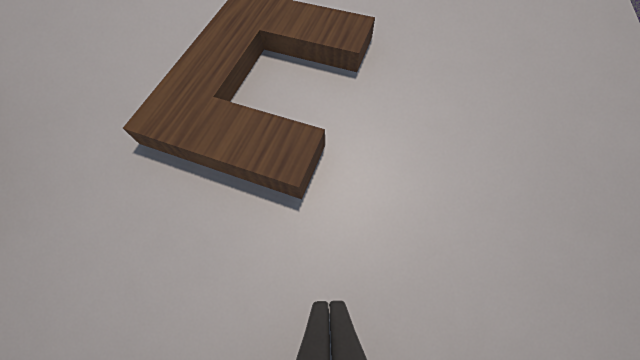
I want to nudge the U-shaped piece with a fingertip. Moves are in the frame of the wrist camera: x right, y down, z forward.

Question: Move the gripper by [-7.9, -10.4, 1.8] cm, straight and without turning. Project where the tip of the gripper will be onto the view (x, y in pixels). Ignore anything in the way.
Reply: [135, 36]

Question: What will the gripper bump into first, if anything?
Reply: Nothing
